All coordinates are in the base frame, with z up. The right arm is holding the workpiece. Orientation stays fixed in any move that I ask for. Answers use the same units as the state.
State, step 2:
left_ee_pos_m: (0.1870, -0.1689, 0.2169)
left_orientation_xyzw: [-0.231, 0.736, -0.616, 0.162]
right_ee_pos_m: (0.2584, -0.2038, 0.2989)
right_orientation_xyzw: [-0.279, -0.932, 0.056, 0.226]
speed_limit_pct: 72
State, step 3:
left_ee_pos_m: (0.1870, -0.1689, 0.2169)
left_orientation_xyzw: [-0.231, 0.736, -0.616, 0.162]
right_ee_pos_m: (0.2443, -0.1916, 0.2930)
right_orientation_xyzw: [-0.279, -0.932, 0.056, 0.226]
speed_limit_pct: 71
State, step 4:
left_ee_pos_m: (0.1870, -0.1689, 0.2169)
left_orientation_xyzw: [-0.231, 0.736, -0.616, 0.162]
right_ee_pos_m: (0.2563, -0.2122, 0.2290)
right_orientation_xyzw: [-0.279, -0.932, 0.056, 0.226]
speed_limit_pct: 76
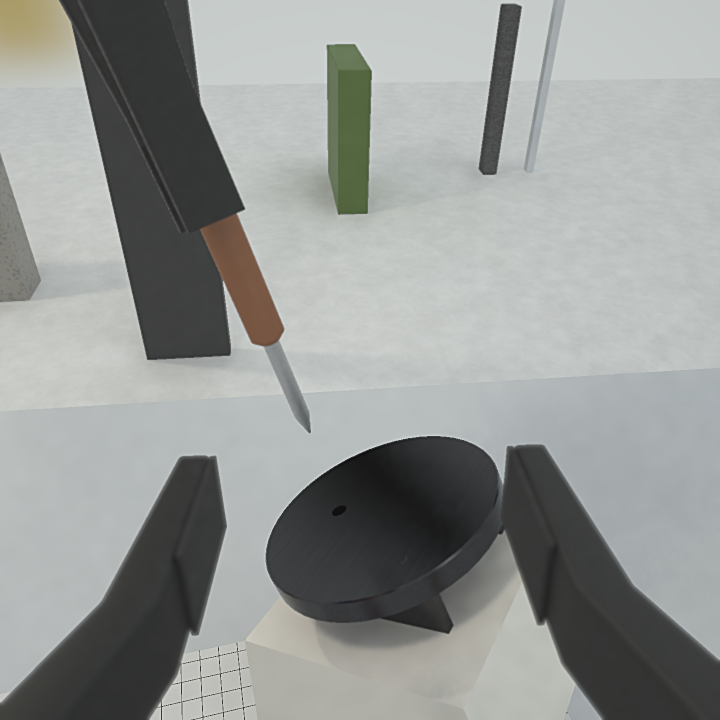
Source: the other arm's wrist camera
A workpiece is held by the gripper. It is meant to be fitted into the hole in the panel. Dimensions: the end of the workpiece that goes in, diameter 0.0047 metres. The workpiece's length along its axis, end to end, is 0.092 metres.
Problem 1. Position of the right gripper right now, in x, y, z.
(0.2563, -0.2122, 0.2290)
